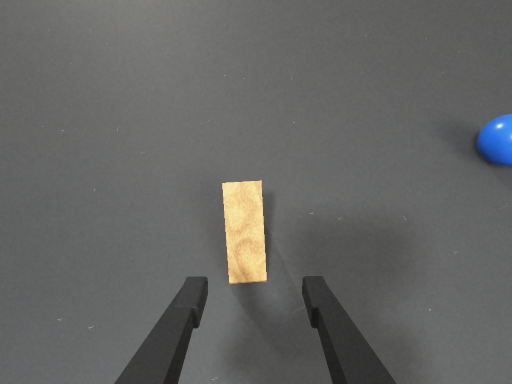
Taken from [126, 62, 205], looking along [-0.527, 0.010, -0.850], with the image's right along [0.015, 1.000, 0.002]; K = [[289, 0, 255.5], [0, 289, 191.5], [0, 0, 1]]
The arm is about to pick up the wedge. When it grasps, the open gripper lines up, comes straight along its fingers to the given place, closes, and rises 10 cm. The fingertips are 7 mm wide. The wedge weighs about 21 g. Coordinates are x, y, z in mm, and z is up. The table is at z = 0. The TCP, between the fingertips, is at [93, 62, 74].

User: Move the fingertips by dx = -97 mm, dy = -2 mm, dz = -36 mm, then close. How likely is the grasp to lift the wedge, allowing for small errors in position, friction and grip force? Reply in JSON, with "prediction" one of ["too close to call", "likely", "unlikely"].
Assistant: {"prediction": "unlikely"}
